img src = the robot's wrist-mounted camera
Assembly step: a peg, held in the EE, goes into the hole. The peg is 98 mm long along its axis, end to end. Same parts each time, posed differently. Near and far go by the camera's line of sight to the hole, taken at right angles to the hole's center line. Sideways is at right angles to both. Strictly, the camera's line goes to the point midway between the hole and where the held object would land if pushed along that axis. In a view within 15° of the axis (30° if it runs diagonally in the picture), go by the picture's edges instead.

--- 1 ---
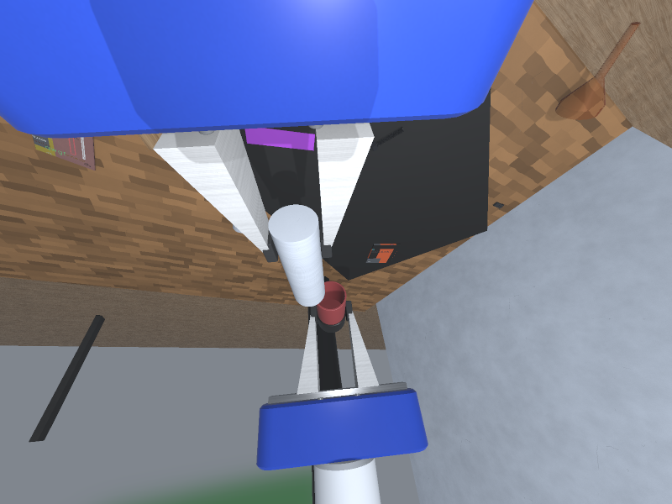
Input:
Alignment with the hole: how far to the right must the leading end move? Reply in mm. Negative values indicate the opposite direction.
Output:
20.1
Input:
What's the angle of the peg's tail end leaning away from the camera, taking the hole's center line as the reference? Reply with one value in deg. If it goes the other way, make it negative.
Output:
0.0
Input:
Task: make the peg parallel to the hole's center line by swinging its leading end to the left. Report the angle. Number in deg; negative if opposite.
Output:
0.0

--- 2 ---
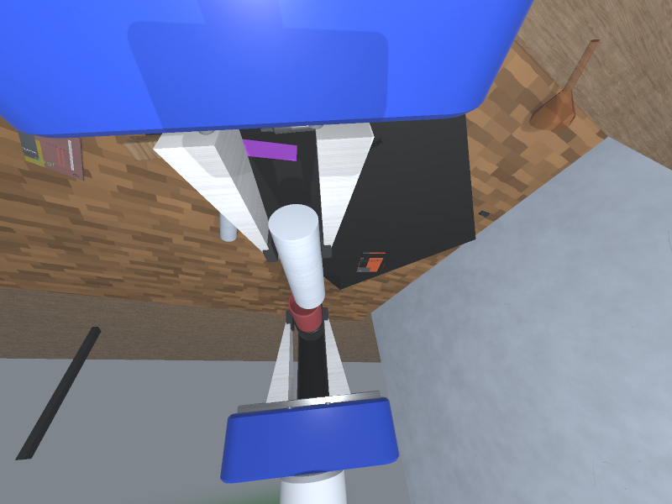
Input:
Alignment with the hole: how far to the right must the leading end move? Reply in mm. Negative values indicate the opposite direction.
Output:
-6.6
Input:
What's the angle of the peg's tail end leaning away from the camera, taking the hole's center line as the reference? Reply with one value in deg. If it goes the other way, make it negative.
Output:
-0.9

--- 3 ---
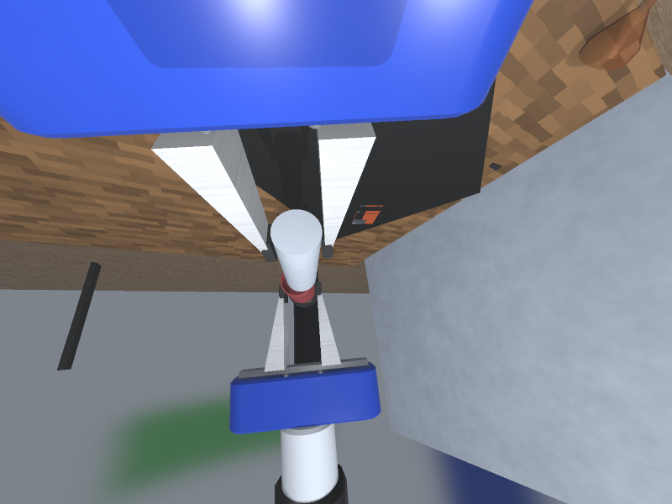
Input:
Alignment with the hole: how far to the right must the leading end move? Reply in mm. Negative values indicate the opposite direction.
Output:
-5.5
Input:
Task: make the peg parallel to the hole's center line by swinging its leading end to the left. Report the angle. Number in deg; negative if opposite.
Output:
-5.1

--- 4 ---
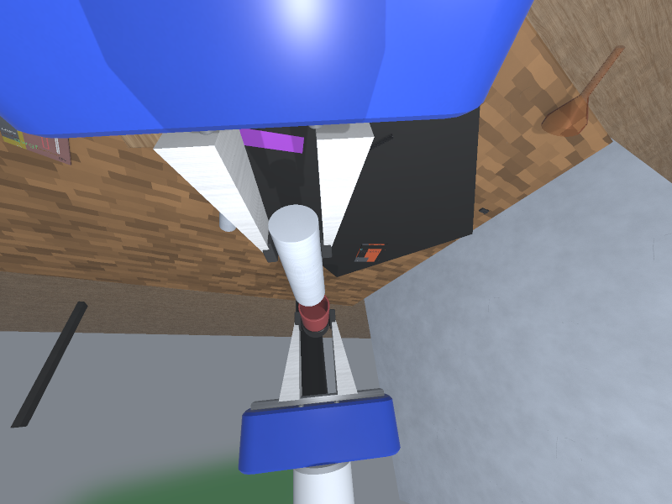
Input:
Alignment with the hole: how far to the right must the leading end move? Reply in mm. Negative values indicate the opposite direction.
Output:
2.7
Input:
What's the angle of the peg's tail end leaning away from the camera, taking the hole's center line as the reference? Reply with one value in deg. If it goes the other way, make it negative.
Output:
2.9
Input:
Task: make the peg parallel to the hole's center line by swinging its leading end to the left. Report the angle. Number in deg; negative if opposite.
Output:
2.2

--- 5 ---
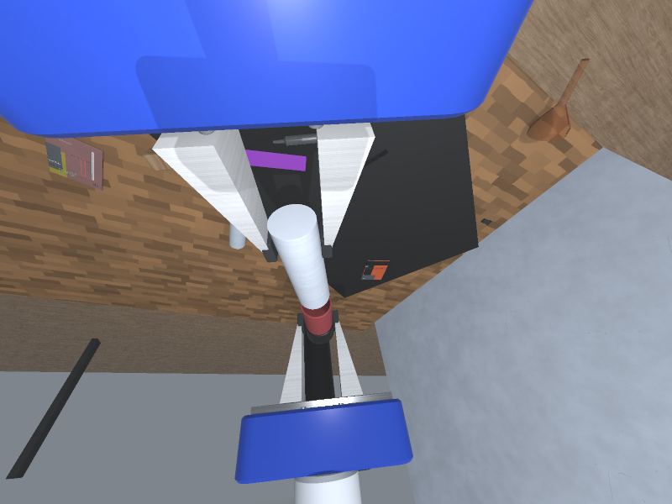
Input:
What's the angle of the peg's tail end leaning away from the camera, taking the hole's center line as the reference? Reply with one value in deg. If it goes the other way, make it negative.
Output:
-2.8
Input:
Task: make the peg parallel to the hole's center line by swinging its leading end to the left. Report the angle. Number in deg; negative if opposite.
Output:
3.3
